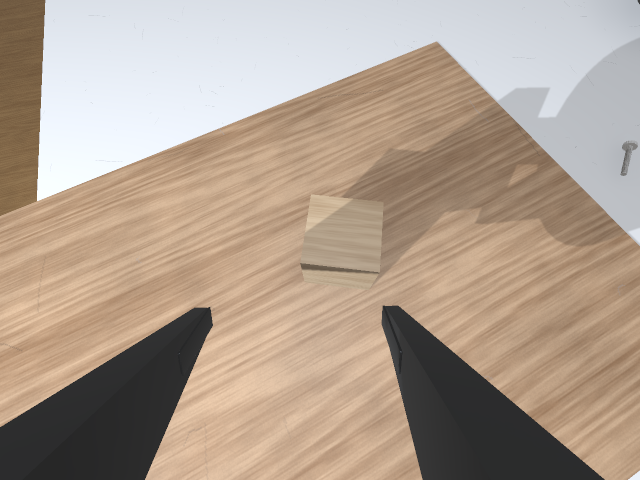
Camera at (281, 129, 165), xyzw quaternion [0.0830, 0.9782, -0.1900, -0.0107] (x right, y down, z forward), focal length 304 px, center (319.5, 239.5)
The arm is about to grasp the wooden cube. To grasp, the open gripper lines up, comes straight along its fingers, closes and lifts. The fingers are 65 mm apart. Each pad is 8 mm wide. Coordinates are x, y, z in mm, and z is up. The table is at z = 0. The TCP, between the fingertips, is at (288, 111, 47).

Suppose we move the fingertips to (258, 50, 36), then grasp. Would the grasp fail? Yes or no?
Yes

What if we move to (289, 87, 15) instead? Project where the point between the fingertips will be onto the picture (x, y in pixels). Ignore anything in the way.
(293, 277)

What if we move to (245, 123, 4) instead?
(390, 335)

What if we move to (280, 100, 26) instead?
(313, 295)

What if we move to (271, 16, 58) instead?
(302, 100)

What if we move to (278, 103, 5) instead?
(320, 307)

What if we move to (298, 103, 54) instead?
(264, 295)

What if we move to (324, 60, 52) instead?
(195, 206)
